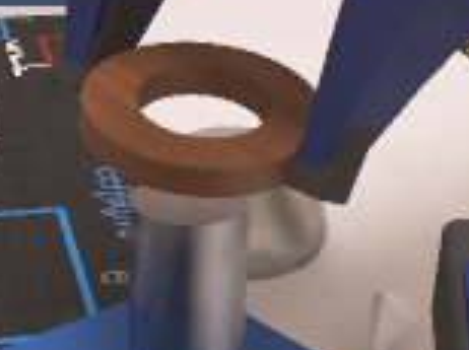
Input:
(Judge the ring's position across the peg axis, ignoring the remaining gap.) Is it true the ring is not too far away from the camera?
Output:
No
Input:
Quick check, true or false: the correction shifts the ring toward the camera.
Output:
True
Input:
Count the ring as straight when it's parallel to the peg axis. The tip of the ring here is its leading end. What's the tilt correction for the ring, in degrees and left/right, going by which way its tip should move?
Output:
4° right
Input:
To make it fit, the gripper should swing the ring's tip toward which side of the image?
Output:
Right
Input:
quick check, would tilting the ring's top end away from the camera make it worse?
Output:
no
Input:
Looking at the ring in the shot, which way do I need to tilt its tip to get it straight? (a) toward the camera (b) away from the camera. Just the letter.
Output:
a
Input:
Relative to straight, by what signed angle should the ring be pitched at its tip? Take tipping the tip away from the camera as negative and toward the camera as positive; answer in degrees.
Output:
+11°
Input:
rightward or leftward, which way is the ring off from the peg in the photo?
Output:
rightward
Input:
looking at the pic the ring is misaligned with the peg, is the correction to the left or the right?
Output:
to the left
